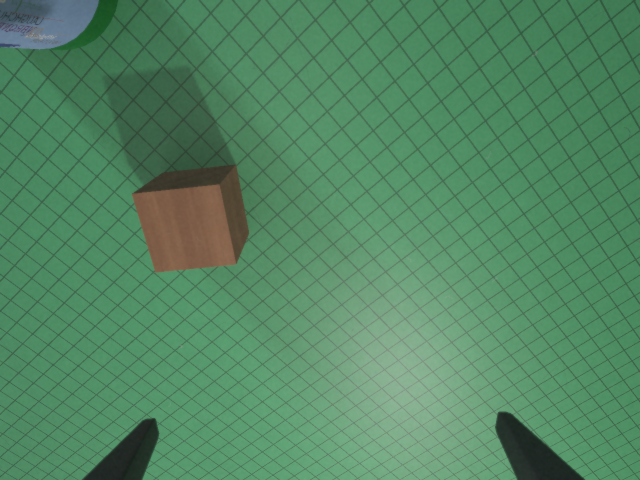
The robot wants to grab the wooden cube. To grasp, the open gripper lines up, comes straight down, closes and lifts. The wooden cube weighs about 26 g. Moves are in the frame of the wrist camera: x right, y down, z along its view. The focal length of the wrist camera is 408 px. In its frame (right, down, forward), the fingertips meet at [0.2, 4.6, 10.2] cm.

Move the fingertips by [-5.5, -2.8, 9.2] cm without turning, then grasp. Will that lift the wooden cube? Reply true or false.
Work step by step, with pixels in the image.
Open fingertips: [118, 279] and [296, 275]
Their height above the table: 1.7 cm
Way in: clear.
Between the pads: nothing. They close 0.9 cm to the side of it.
Answer: false

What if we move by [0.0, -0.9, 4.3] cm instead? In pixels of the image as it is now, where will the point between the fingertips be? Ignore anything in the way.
[324, 342]

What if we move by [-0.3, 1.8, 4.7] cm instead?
[315, 414]

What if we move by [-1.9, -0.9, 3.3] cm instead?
[268, 352]
